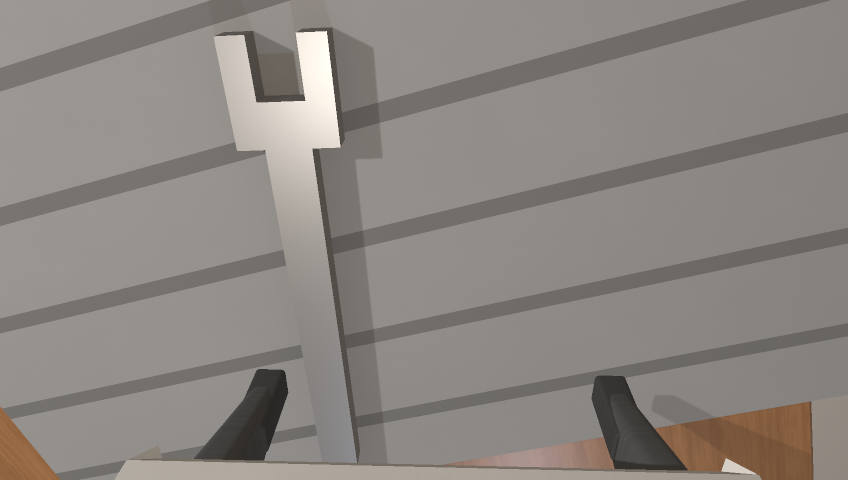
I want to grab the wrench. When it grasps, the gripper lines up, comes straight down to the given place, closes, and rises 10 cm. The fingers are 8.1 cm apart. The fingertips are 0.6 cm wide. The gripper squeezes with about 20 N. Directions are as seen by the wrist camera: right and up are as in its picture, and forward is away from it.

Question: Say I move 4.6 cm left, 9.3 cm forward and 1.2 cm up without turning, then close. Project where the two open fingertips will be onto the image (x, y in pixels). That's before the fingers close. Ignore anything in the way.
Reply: [232, 299] and [419, 302]

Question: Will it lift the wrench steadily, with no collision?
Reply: Yes

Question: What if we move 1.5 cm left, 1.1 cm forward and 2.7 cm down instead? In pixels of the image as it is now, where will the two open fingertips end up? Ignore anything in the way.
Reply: [243, 467] and [527, 474]

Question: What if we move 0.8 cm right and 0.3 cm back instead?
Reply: [314, 384] and [626, 390]

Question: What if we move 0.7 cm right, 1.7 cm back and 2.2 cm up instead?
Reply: [300, 308] and [644, 313]

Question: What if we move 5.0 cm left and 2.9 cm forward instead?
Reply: [151, 358] and [405, 363]

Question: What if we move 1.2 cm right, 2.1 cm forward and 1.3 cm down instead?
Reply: [343, 407] and [611, 413]

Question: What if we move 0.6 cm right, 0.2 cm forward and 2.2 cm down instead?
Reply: [309, 461] and [611, 468]

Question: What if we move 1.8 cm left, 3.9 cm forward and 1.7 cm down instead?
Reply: [261, 402] and [502, 407]

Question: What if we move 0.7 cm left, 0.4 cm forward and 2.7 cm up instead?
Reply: [266, 280] and [563, 284]
